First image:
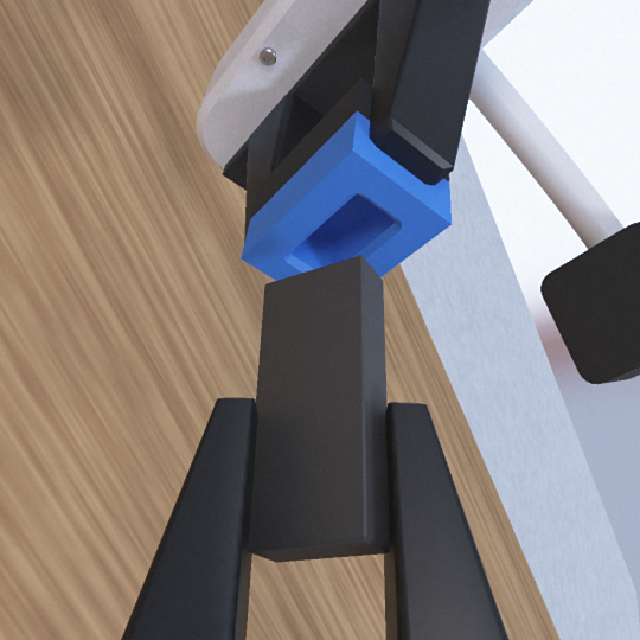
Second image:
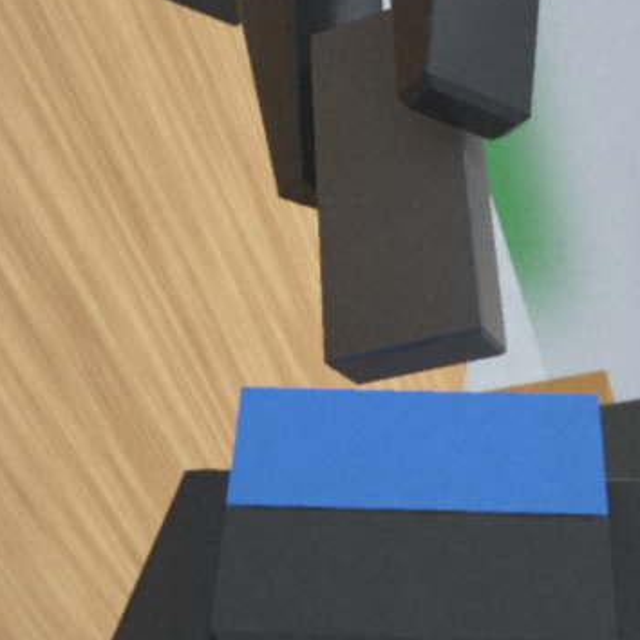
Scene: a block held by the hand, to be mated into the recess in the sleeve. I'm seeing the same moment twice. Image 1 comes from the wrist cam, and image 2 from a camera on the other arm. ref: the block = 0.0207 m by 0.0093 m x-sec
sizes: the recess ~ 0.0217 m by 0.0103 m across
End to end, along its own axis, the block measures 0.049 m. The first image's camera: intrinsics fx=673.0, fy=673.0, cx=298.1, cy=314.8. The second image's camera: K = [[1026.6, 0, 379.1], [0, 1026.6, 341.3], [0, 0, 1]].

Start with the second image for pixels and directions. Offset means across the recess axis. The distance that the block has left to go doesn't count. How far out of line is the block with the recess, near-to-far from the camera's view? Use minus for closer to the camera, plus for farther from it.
+3 mm

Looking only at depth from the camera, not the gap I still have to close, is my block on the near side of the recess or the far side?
It's on the far side.

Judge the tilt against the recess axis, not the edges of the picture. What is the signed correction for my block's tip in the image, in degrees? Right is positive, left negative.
-5°

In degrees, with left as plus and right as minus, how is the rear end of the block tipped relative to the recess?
+5°

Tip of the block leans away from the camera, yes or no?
Yes

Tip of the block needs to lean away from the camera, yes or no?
No
